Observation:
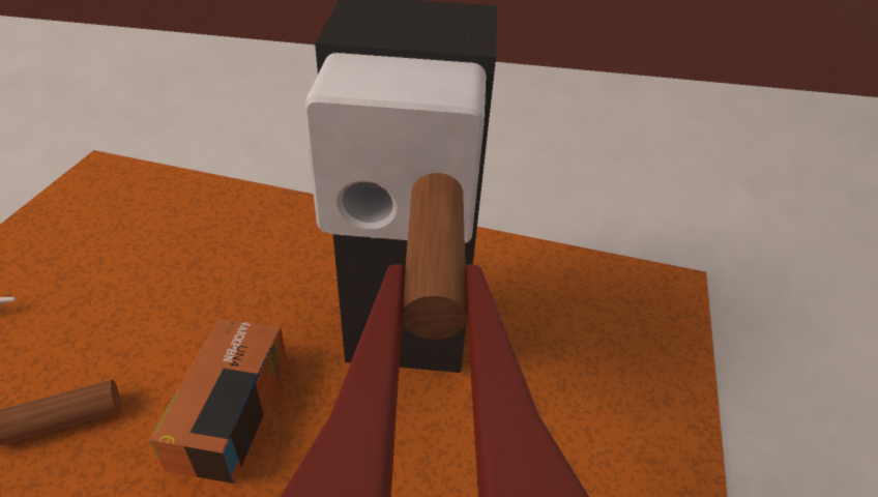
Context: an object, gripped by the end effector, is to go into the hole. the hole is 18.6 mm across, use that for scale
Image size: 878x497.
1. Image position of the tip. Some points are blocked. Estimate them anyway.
x=437, y=194
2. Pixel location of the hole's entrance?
x=366, y=205
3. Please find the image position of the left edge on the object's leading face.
x=411, y=190
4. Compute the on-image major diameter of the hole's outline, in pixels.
52
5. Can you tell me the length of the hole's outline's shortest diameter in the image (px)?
40
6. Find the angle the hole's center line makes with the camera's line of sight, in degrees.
39.1
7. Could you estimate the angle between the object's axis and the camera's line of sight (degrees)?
37.0
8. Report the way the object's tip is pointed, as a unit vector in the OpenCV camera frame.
[0.02, -0.67, 0.74]
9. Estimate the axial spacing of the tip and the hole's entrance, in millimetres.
14.3
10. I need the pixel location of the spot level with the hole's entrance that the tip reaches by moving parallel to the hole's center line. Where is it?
x=440, y=169
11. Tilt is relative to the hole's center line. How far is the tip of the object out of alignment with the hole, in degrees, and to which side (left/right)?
3.6 degrees, left
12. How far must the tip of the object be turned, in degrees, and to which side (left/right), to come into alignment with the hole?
3.6 degrees, right
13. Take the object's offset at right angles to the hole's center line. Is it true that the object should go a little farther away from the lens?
Yes
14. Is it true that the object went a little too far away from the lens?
No
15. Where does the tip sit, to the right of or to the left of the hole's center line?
right
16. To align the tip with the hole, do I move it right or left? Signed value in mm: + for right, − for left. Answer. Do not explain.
-22.7
